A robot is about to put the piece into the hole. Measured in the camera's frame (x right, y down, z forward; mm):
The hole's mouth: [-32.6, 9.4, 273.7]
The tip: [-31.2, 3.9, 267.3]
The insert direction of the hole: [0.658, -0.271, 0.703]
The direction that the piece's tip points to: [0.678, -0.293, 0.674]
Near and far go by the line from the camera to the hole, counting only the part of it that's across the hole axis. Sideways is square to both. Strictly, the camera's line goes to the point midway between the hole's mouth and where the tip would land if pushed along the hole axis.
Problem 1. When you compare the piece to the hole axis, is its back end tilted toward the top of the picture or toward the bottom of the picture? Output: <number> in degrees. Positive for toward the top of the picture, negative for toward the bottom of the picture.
-1
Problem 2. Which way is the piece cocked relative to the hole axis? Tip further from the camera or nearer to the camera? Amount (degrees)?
Nearer, 2°
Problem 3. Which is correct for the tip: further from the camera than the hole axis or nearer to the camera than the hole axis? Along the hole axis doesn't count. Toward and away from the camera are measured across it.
Nearer
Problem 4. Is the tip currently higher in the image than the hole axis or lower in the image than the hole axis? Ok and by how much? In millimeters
Higher, 5 mm
